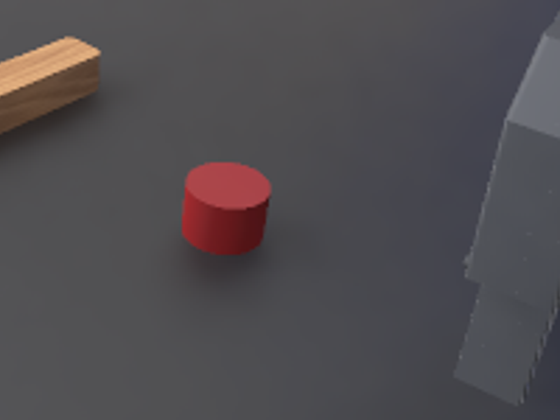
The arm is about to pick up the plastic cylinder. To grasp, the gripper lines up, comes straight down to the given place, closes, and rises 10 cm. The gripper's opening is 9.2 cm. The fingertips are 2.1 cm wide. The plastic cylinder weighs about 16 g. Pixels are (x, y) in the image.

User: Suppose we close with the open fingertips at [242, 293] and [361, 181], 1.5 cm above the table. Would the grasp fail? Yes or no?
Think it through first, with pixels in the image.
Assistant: Way in: clear.
Between the pads: nothing. They close 0.8 cm to the side of it.
Answer: Yes
